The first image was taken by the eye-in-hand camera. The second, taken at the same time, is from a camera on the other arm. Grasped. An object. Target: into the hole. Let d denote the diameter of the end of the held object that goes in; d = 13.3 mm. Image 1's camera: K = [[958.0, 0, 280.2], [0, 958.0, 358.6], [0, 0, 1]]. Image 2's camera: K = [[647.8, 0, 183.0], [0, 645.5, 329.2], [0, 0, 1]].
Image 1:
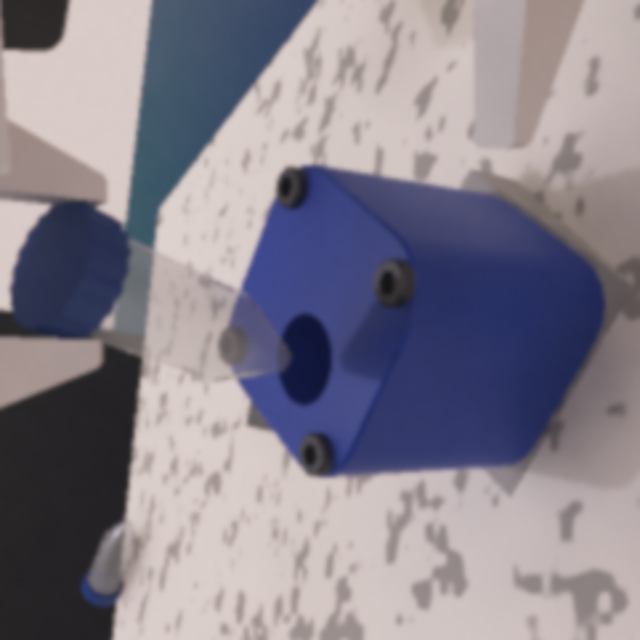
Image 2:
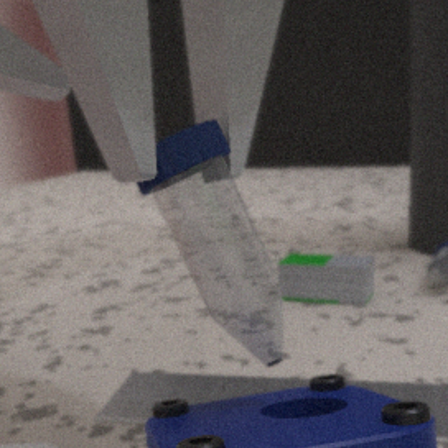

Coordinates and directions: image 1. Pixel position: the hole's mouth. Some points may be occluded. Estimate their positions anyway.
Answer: (303, 359)

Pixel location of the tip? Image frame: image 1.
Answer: (282, 359)

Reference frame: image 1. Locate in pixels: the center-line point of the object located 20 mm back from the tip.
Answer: (182, 318)

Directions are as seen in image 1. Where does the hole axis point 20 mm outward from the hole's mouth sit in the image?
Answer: (193, 356)

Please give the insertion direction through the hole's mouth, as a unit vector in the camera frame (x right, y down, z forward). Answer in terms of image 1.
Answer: [0.82, 0.02, 0.57]

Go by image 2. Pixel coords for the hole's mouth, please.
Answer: (303, 407)

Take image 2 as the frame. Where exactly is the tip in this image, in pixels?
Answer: (274, 362)

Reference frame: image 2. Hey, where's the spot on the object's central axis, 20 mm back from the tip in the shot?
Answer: (226, 259)

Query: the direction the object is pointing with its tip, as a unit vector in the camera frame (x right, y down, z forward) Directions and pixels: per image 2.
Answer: [0.43, 0.89, 0.13]

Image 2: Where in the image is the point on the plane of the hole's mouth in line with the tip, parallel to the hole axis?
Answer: (280, 405)

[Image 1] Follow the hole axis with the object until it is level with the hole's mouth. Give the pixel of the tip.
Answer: (323, 360)

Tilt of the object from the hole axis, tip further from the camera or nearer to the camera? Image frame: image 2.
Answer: Further

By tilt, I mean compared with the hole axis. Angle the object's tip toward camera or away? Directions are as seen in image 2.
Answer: toward

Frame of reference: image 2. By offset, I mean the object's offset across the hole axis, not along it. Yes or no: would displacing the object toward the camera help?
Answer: Yes

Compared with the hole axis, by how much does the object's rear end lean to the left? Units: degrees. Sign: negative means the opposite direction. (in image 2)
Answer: 18

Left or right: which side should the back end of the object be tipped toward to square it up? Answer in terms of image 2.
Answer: Right
